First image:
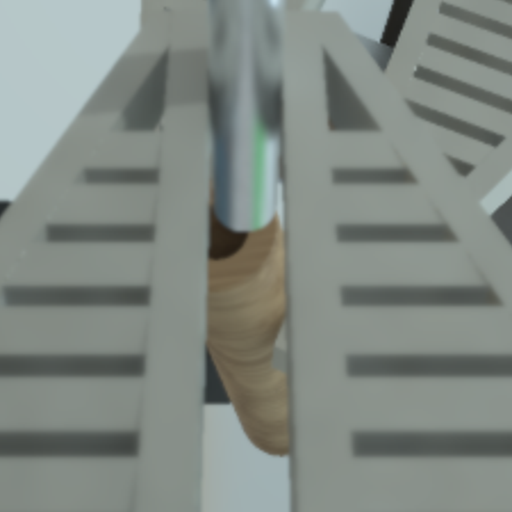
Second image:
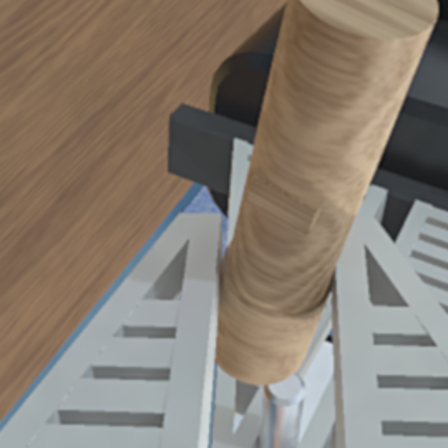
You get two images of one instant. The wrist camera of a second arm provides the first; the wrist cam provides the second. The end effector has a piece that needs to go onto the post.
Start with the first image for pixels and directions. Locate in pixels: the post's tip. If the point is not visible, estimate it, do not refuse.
(244, 205)
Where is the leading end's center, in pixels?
(218, 230)
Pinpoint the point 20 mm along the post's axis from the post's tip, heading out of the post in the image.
(243, 321)
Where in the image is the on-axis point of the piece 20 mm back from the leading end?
(251, 321)
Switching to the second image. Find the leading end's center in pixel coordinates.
(256, 339)
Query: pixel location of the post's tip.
(284, 384)
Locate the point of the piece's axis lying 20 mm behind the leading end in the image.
(293, 220)
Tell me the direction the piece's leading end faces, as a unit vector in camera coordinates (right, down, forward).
[-0.17, 0.72, 0.67]
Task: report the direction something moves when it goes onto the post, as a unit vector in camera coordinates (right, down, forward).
[-0.05, 0.80, 0.60]
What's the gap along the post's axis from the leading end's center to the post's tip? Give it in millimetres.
12.1 mm
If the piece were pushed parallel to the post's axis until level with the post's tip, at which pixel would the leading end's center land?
(250, 407)
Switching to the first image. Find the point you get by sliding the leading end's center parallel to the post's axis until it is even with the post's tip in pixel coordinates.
(216, 155)
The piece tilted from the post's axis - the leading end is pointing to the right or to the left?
left
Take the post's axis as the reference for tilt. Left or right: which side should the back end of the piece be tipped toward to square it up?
Left
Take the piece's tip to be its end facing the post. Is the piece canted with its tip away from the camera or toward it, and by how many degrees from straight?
Tip toward the camera, 3°
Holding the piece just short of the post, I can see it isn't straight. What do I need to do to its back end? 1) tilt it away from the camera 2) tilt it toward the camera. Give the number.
2
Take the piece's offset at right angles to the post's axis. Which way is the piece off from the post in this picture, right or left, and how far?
Left, 2.2 mm
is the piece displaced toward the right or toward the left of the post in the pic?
toward the left
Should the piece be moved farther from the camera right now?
No
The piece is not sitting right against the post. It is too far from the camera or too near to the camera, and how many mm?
Too far from the camera, by 4.6 mm.
